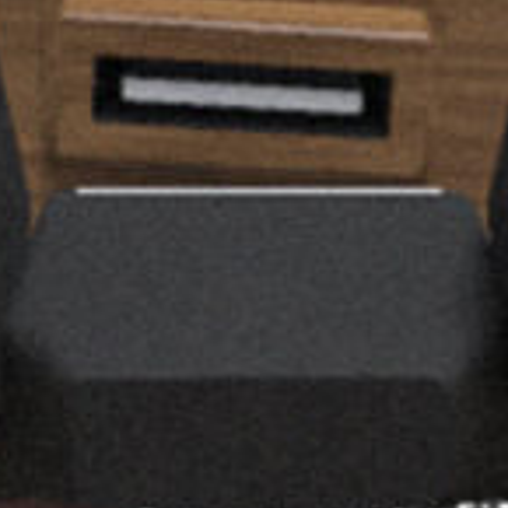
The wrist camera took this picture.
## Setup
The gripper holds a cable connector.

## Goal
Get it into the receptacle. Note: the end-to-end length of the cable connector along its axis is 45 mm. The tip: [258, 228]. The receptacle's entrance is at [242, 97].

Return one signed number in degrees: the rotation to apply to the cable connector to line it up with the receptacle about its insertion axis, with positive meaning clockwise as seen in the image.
3
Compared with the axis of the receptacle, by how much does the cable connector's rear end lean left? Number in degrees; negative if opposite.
0
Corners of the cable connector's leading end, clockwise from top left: [74, 189], [443, 188], [439, 266], [77, 266]
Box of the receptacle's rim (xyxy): [91, 53, 395, 141]
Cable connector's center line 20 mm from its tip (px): [259, 309]
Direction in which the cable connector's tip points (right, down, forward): [0.00, -0.49, 0.87]
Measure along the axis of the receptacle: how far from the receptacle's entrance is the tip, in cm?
Hard to tell when looking along the axis: about 2.60 to 4.80 cm. A look from the side would help.
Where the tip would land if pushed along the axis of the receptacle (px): [258, 100]
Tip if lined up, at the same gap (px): [238, 224]
